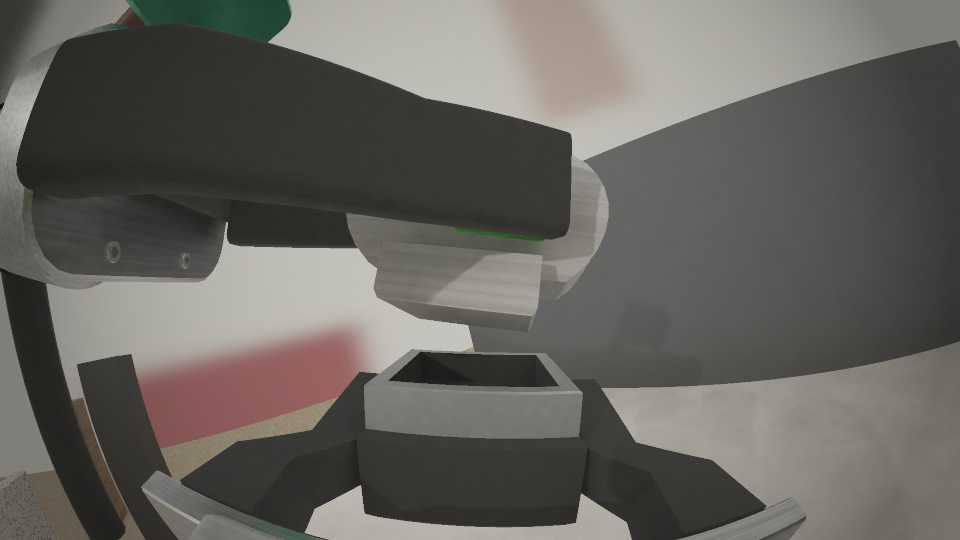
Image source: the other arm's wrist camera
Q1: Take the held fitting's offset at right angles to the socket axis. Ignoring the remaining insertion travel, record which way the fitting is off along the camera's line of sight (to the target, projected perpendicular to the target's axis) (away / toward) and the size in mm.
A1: Toward, 2.8 mm
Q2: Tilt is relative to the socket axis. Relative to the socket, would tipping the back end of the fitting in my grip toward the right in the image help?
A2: No
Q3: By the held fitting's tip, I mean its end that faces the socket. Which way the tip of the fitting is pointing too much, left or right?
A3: It points too much to the left.
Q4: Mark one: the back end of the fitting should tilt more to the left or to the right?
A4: left
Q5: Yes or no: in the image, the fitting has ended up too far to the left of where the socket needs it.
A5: Yes
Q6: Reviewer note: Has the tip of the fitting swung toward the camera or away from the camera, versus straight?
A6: The tip has swung 12° toward the camera.
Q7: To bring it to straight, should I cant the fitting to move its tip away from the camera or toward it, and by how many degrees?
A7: Tip away from the camera, 12°
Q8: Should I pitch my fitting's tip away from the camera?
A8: Yes.
